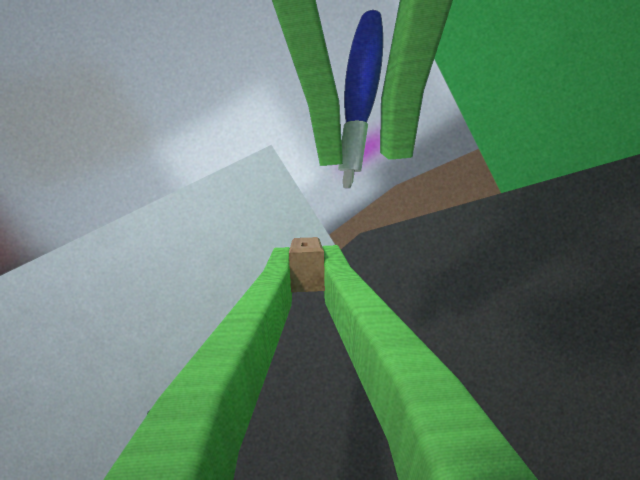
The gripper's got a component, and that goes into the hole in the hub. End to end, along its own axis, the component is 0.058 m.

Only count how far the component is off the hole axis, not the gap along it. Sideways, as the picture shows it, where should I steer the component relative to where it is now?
Further left
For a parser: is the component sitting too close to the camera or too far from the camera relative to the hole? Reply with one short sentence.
It is too close to the camera.
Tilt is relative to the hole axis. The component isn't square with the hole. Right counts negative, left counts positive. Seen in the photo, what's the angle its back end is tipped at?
-9°
